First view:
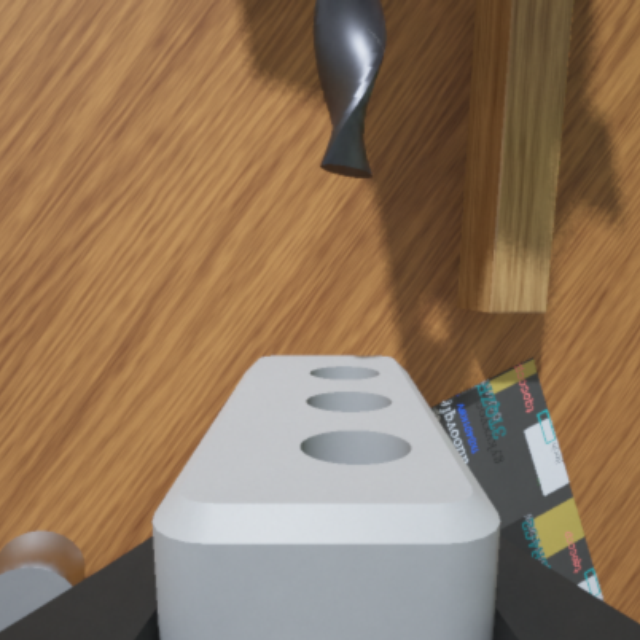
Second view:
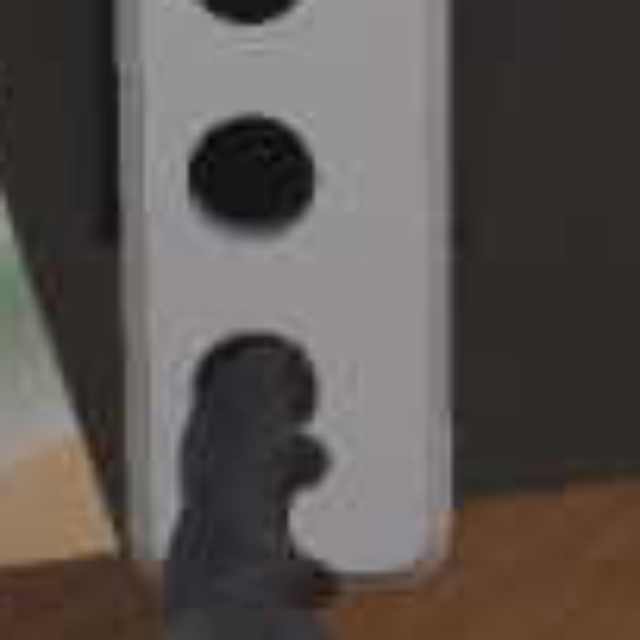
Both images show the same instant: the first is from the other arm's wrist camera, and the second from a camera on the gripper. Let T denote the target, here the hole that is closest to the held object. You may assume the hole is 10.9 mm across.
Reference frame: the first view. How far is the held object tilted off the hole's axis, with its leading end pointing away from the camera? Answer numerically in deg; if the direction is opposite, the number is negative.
-7
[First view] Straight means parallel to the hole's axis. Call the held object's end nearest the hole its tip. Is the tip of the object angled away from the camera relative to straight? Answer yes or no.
no
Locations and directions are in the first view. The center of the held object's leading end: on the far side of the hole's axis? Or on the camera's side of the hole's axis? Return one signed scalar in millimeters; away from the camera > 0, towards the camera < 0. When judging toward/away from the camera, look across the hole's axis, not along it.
-4.0
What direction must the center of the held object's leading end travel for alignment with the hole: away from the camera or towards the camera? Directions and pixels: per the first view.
Away
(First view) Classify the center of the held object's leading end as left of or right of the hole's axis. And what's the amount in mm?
0.2 mm right
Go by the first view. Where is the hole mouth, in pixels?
[344, 372]
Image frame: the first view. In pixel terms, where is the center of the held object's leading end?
[347, 171]
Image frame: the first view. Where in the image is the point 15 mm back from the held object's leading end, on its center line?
[349, 59]
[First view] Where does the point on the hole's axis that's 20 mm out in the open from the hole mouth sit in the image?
[345, 240]
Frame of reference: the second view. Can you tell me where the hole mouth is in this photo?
[254, 393]
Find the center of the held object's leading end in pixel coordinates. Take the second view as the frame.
[256, 394]
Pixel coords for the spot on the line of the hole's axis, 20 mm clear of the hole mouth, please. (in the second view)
[256, 429]
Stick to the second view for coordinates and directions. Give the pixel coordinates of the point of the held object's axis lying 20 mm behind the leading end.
[254, 470]
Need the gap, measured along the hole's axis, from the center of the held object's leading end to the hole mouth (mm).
29.4
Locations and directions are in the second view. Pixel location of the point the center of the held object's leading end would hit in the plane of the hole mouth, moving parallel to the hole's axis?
[253, 347]
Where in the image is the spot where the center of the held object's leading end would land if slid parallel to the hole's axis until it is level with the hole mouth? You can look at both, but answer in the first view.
[345, 378]
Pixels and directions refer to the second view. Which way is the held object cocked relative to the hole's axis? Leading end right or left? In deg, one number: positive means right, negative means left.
+1
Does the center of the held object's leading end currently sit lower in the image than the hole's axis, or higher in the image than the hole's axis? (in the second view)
Higher
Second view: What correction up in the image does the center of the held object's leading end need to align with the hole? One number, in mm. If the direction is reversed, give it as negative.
-4.0
